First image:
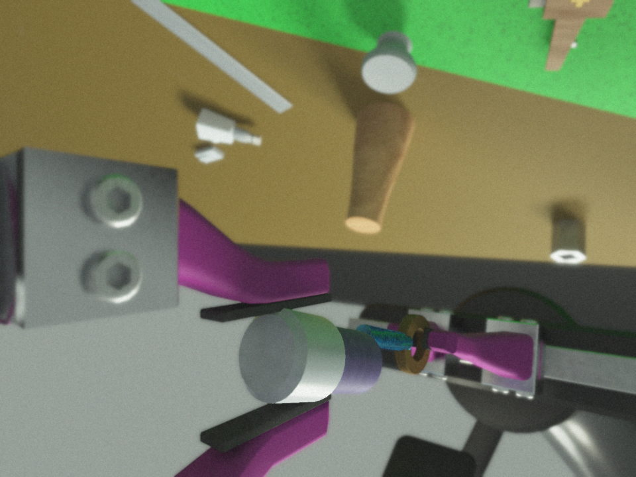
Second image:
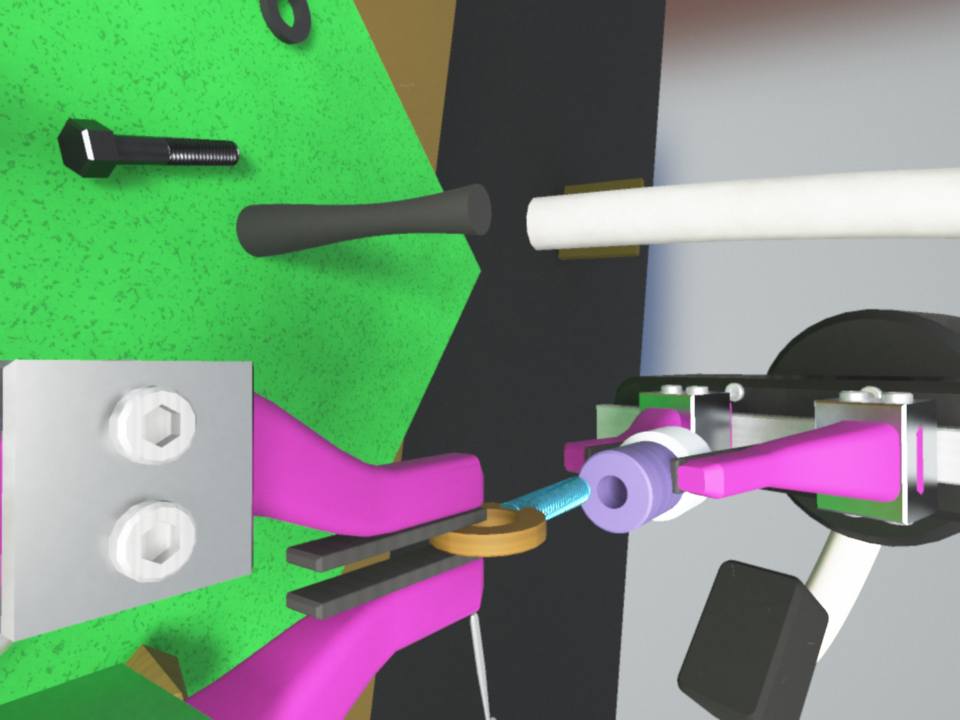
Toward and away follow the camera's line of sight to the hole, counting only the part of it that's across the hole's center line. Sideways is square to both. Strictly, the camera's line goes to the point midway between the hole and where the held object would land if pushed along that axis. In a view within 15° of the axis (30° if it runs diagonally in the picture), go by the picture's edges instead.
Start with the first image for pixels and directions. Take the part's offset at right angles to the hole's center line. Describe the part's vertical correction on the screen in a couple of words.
Move it down
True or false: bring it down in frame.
True
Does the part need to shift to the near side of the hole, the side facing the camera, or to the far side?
far
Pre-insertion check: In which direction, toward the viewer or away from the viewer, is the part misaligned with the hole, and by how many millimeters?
Toward the viewer, 0.6 mm
